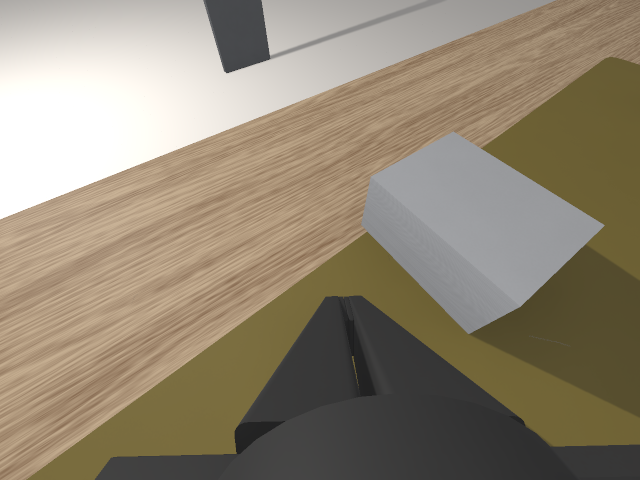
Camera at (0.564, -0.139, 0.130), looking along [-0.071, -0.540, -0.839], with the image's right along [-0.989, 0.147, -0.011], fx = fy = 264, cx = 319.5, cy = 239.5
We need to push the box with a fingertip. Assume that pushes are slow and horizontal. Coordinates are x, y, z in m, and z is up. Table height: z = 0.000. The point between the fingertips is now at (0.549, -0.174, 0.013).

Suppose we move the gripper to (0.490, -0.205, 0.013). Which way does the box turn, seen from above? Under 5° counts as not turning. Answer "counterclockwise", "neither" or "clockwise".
neither

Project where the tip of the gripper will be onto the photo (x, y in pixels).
(443, 238)

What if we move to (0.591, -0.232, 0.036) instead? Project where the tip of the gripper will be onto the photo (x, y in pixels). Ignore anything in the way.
(239, 193)

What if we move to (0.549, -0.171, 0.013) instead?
(345, 319)

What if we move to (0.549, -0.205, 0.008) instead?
(331, 258)
